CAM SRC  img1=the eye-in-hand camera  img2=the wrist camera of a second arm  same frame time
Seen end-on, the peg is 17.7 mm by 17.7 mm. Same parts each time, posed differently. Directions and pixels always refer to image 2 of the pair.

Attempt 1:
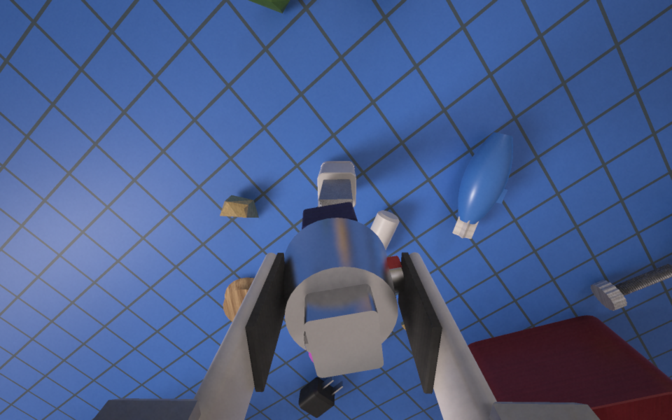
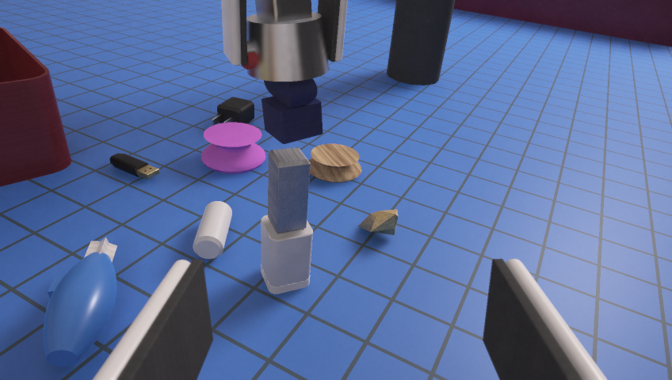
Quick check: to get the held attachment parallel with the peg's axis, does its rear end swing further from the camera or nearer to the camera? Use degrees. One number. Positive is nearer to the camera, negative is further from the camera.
2

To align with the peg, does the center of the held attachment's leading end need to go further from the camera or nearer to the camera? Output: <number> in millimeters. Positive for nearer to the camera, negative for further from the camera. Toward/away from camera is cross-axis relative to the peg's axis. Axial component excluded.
0.6

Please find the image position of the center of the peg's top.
(289, 154)

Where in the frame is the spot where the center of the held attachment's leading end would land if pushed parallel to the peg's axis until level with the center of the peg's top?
(292, 154)

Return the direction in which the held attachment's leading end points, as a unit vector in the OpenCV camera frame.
[0.03, 0.87, 0.50]

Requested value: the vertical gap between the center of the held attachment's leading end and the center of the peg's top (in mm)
12.8 mm

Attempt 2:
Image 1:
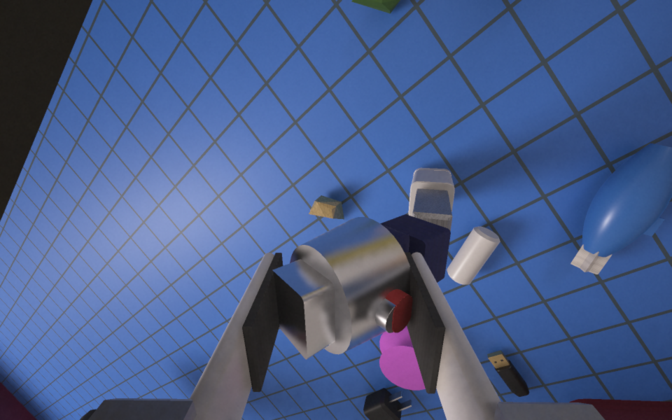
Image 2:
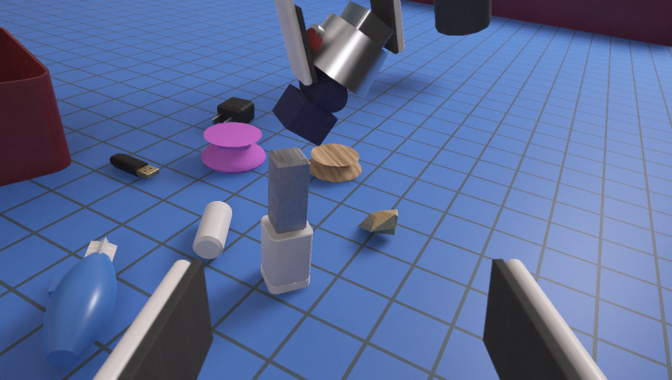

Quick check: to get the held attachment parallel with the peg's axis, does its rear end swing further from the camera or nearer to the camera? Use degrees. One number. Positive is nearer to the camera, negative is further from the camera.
13

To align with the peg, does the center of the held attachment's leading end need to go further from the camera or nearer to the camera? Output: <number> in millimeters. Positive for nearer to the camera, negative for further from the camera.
0.8

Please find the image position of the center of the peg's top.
(289, 154)

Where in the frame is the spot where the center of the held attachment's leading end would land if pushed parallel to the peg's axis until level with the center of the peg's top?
(294, 154)

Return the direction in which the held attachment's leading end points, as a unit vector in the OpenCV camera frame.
[-0.58, 0.78, 0.23]

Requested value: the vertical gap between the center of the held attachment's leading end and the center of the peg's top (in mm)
14.6 mm
